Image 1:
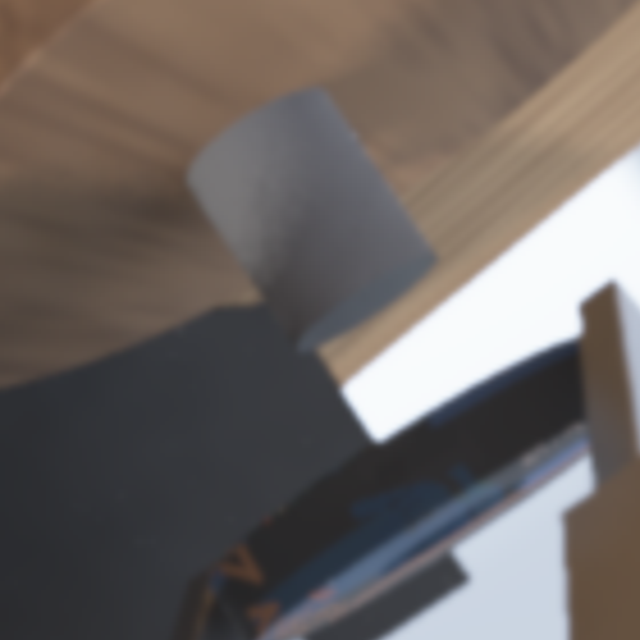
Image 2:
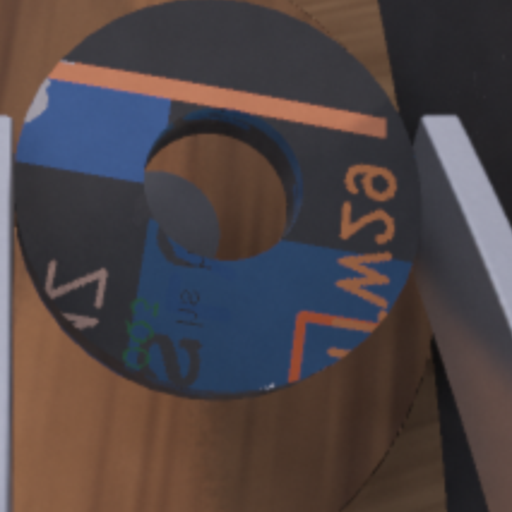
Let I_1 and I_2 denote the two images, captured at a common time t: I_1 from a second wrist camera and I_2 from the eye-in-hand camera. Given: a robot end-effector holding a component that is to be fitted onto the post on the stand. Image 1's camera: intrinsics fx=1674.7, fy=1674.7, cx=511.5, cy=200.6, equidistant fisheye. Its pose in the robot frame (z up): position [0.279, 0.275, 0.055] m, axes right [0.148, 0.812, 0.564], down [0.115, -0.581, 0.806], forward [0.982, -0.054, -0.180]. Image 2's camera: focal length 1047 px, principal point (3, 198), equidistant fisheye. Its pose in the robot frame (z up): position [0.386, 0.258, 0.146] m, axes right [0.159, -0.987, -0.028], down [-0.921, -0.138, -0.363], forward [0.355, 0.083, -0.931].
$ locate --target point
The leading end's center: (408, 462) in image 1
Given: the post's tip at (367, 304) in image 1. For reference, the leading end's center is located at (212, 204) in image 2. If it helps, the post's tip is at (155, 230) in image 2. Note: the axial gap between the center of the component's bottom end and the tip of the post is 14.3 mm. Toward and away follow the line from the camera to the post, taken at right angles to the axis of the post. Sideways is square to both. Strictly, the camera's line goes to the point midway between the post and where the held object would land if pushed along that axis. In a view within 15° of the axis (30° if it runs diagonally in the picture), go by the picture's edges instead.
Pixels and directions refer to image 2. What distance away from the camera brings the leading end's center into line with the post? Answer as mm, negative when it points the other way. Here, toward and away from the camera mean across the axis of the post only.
+0.2
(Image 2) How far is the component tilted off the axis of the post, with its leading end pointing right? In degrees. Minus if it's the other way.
-1.3
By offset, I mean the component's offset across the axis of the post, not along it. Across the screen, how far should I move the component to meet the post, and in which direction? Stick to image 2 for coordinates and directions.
5.0 mm to the left
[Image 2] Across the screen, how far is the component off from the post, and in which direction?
5.0 mm to the right
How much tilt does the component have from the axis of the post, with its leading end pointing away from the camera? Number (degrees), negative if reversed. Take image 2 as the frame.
+2.6
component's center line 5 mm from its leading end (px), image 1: (437, 508)
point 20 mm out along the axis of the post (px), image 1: (489, 483)
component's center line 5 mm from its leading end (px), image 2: (220, 189)
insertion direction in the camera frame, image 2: [0.03, 0.36, 0.93]
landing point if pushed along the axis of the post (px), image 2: (193, 247)
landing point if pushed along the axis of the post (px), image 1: (321, 333)
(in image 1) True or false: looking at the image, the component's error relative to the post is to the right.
False
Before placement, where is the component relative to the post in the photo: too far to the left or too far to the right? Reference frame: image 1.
It's too far to the left.
